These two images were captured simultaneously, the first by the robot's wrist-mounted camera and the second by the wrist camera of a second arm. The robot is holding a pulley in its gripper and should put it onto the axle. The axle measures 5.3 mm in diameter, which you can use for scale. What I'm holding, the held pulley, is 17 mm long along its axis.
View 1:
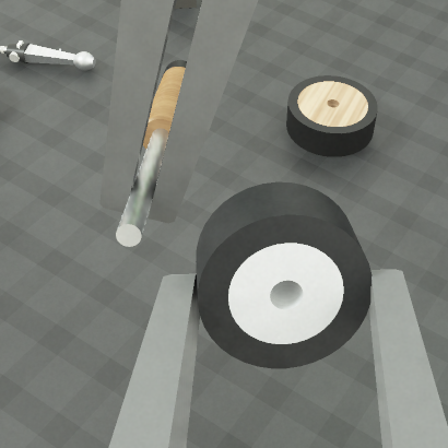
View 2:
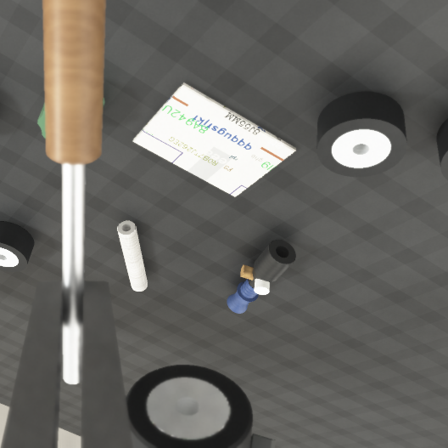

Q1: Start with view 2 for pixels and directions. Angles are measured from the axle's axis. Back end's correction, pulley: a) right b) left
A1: b
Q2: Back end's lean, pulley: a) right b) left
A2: a
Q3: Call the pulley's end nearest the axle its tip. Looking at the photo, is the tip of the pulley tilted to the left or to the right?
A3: To the left.
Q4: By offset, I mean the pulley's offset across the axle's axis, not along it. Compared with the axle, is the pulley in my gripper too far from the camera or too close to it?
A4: It's too close to the camera.
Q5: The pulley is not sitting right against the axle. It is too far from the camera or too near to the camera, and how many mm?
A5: Too near to the camera, by 2 mm.
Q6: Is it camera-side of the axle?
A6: Yes.
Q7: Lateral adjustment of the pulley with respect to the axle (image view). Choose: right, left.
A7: Left
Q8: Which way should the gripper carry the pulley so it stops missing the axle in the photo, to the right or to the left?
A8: It should carry it to the left.
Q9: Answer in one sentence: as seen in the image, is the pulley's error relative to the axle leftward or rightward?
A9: Its error is rightward.
